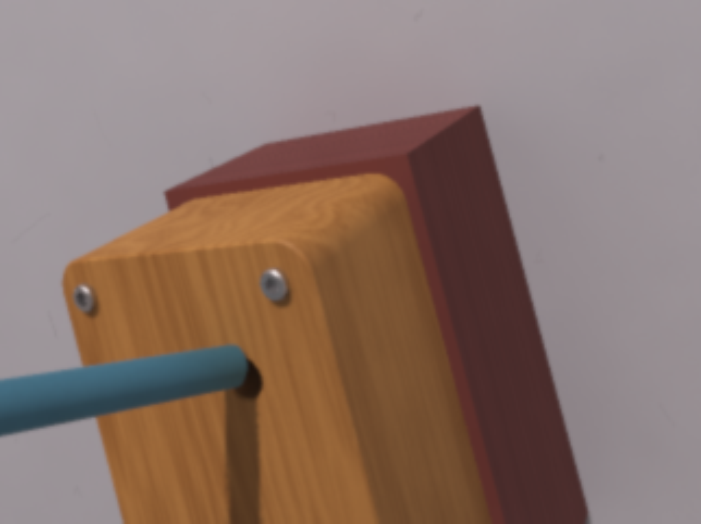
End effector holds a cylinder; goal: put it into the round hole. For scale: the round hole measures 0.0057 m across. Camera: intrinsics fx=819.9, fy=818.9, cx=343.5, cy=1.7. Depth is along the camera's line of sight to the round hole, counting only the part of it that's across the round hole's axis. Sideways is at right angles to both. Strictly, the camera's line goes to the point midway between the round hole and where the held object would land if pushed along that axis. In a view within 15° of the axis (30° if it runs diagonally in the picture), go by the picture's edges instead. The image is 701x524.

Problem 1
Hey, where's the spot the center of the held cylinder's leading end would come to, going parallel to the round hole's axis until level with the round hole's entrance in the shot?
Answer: [237, 361]

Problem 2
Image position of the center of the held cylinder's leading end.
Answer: [232, 366]

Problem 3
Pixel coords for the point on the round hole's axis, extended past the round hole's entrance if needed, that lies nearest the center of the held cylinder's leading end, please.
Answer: [238, 382]

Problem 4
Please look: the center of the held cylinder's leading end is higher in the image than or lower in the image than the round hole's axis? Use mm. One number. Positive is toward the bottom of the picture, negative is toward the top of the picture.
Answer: -2

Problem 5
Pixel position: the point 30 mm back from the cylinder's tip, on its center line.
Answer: [18, 404]

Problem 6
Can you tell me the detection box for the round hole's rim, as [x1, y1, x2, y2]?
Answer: [225, 357, 261, 399]

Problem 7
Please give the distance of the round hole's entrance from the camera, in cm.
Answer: 11.9 cm

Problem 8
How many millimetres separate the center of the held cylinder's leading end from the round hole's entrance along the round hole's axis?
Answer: 1 mm

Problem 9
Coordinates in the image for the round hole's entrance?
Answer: [243, 378]
